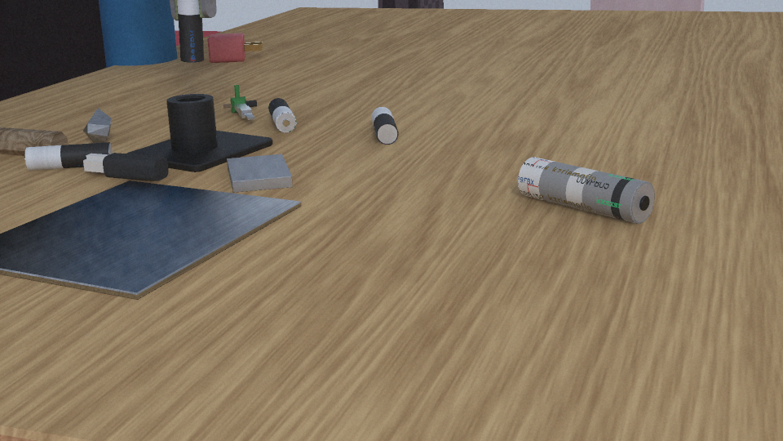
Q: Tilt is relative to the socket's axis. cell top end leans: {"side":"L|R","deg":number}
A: {"side":"R","deg":2}
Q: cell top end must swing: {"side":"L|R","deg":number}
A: {"side":"L","deg":2}
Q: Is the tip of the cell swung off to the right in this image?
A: No.
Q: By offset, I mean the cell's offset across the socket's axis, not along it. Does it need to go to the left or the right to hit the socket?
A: left
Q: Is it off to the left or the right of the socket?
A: right
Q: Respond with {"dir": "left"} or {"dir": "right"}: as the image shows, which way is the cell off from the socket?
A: {"dir": "right"}
